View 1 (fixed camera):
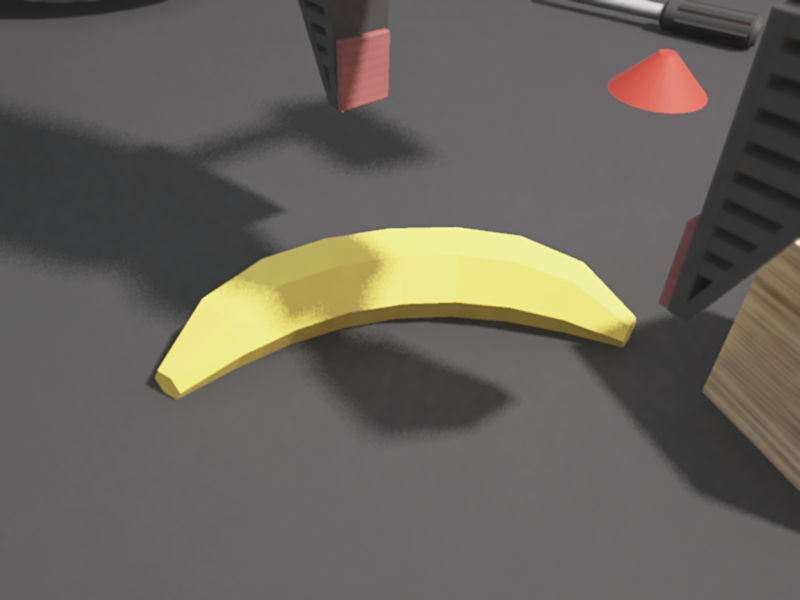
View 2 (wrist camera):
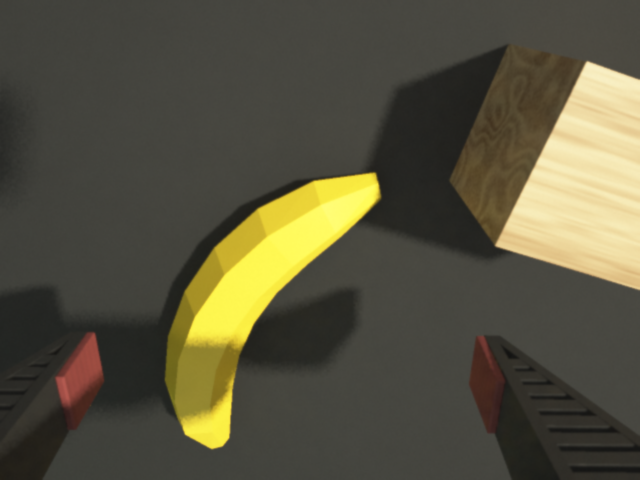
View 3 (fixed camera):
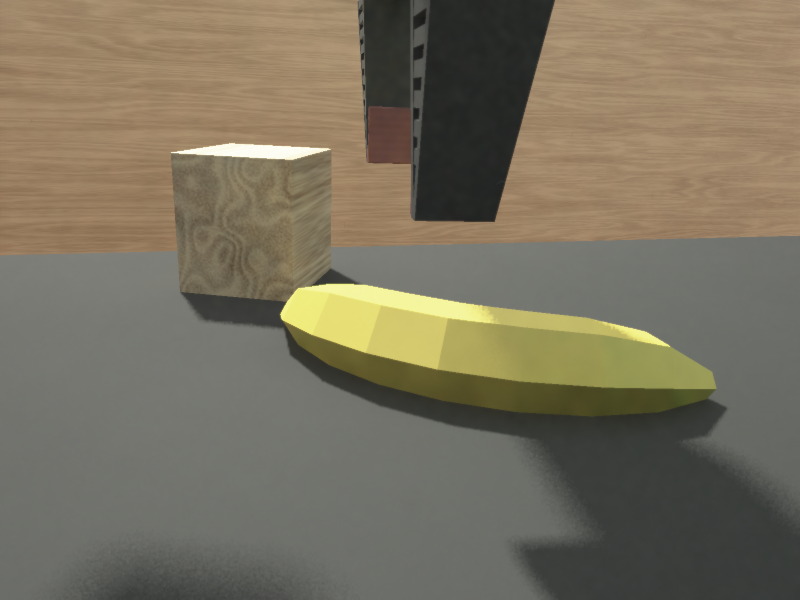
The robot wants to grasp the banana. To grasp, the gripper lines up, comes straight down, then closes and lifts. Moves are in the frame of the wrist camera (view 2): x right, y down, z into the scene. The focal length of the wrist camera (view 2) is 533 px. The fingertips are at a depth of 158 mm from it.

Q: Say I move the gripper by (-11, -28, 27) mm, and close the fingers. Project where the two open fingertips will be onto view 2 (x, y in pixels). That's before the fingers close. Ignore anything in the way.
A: (99, 258) and (417, 261)

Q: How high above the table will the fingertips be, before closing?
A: 20 mm

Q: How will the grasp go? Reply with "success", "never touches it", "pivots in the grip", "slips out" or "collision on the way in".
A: slips out
